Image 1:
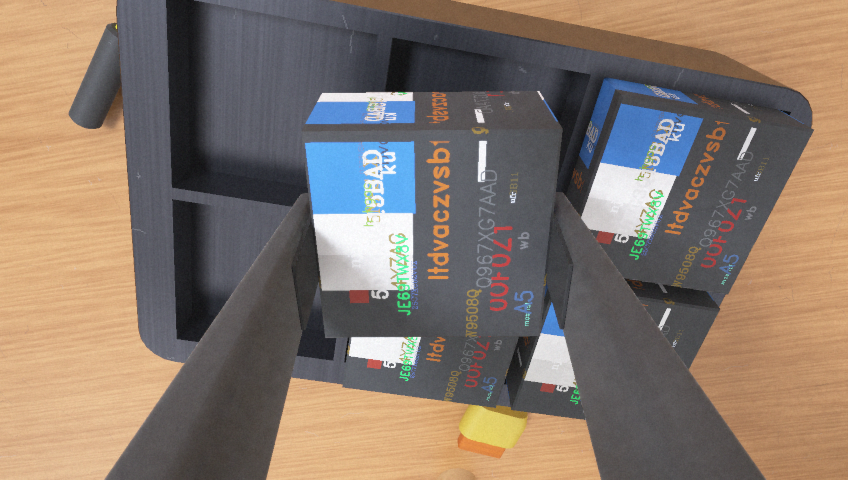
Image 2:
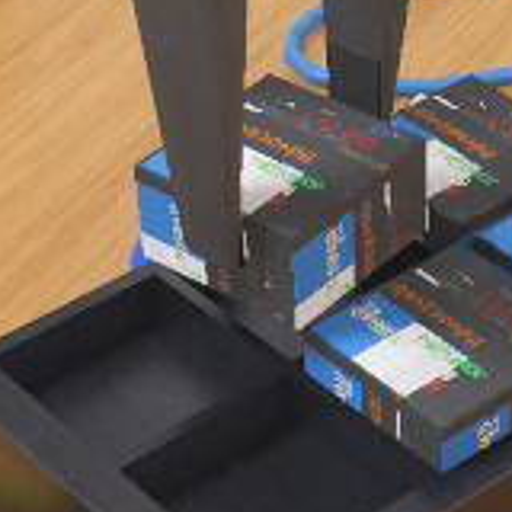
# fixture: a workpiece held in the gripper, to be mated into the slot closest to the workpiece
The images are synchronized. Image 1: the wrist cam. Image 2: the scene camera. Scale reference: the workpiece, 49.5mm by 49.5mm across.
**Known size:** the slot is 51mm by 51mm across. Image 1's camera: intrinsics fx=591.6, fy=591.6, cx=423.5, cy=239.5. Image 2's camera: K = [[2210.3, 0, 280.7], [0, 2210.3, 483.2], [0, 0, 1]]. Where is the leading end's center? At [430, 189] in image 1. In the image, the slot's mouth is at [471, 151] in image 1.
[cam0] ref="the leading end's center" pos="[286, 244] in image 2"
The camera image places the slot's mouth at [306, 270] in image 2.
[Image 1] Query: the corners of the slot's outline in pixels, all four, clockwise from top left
[392, 37], [591, 74], [536, 245], [365, 218]
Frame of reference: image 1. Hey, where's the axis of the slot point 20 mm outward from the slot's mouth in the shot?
[476, 180]
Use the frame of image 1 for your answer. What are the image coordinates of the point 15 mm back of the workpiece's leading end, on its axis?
[431, 217]
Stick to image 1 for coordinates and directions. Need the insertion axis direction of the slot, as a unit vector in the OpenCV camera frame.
[0.00, -0.49, 0.87]
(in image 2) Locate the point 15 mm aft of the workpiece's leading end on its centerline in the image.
[282, 193]
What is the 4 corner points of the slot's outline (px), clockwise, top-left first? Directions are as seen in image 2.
[166, 267], [319, 188], [447, 274], [291, 360]
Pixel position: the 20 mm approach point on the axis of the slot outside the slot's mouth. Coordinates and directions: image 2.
[302, 206]
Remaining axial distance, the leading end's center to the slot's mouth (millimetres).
16.7 mm
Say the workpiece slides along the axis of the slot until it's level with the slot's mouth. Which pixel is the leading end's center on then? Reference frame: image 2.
[289, 297]
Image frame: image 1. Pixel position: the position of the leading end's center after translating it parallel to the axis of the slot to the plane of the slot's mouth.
[430, 164]
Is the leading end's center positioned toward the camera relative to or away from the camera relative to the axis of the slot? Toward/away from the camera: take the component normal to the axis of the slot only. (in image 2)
Toward
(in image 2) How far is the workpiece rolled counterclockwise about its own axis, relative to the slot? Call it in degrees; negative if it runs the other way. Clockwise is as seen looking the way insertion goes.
+10.8
